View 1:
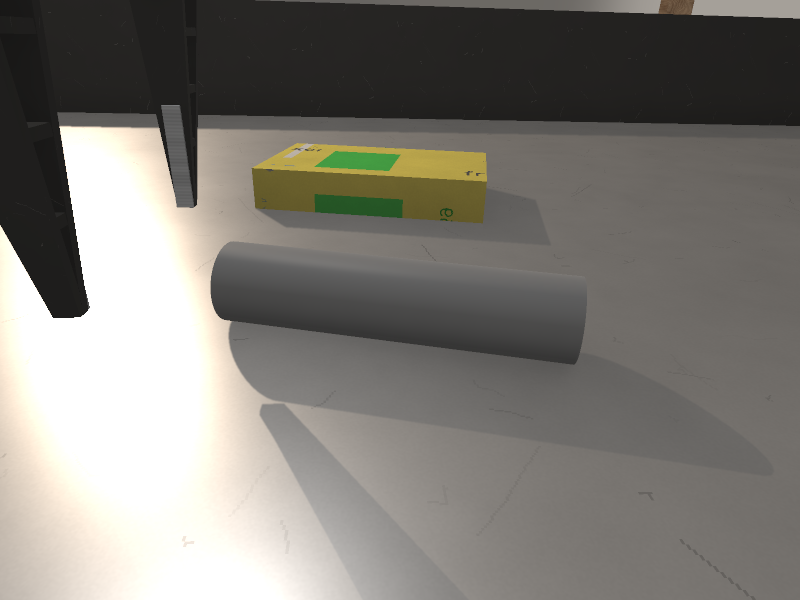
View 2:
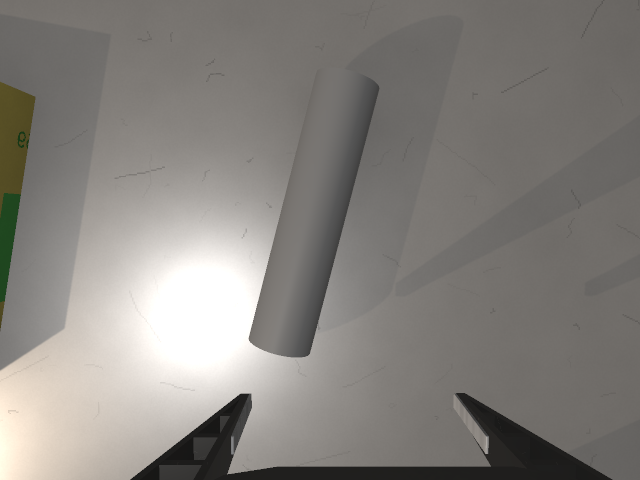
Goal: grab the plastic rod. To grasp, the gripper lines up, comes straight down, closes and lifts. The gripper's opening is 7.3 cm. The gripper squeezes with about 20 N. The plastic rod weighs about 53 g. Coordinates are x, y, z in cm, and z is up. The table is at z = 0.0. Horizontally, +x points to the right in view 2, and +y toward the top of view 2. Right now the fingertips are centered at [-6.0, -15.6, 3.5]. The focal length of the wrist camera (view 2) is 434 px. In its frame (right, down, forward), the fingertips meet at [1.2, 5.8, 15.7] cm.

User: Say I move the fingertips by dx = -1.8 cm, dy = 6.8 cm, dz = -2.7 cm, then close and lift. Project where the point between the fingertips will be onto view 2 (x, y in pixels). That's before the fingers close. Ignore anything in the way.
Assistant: [305, 214]

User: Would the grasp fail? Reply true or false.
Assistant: false

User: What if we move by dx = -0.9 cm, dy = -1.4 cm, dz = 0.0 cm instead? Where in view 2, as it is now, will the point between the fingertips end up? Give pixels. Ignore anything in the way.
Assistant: [326, 438]

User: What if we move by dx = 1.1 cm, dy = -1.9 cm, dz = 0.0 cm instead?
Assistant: [383, 452]

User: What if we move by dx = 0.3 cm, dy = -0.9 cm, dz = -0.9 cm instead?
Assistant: [358, 412]
